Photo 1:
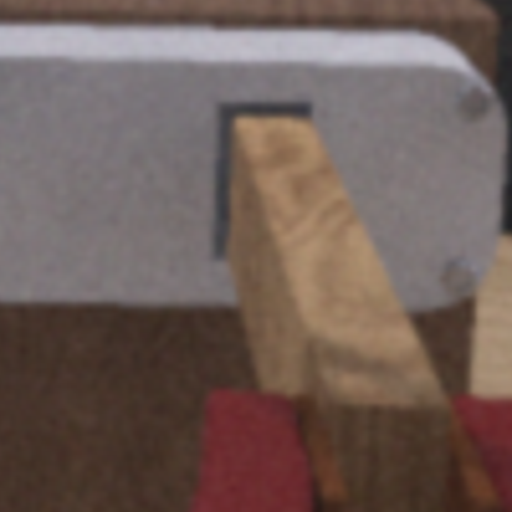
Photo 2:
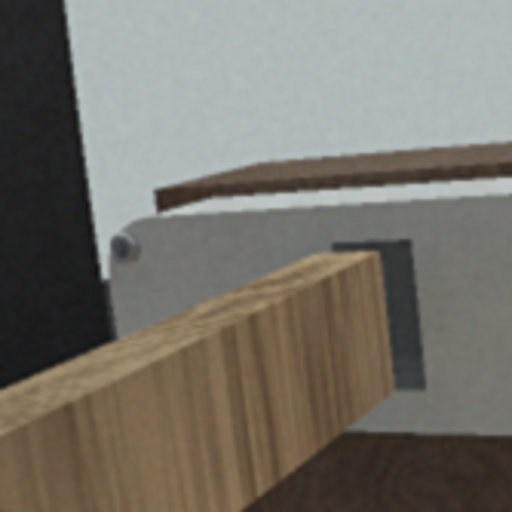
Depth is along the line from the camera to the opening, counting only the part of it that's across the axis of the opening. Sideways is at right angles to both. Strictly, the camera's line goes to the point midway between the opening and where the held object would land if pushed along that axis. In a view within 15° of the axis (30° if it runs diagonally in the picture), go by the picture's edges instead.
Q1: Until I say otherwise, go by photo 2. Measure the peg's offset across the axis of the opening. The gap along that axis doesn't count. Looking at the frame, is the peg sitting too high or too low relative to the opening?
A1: Too high
